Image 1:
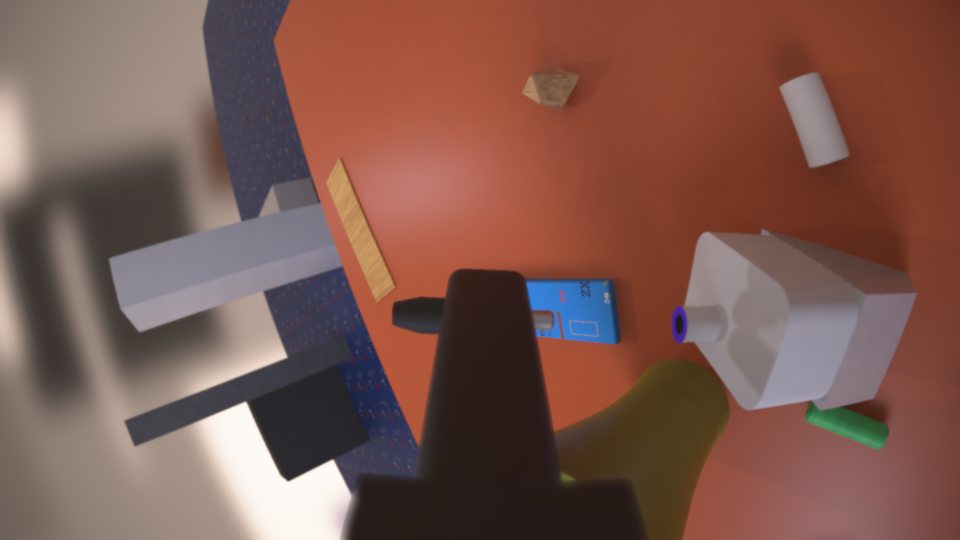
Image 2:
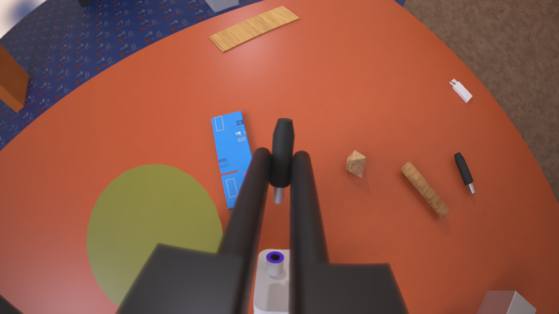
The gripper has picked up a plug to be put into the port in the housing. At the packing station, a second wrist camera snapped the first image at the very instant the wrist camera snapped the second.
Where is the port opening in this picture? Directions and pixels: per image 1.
(679, 324)
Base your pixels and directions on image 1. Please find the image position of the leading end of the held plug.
(553, 320)
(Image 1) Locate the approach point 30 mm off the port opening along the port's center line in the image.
(577, 326)
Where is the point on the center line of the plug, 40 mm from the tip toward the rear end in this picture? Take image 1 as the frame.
(404, 314)
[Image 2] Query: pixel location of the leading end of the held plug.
(278, 202)
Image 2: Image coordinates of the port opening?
(275, 257)
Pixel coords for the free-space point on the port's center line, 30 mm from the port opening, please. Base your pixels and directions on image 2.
(276, 215)
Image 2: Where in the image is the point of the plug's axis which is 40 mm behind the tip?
(284, 125)
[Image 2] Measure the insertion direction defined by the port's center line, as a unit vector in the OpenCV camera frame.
[-0.04, 0.93, 0.36]
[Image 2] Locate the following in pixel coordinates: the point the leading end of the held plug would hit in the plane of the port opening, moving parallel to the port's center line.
(275, 254)
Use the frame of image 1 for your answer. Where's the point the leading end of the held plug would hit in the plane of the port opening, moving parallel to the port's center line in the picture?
(675, 318)
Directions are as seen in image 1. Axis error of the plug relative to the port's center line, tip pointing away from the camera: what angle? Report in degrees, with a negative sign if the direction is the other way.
+1
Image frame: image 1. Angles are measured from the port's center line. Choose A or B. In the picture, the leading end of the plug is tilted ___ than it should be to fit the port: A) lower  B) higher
A
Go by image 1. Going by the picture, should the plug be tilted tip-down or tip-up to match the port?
tip-up
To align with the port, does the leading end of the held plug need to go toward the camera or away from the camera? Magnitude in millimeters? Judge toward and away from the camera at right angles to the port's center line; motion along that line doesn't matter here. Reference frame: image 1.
toward, 2 mm
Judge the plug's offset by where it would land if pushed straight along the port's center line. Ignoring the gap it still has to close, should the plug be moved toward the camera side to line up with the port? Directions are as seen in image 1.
Yes
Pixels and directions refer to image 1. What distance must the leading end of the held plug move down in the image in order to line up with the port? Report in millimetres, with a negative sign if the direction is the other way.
+2
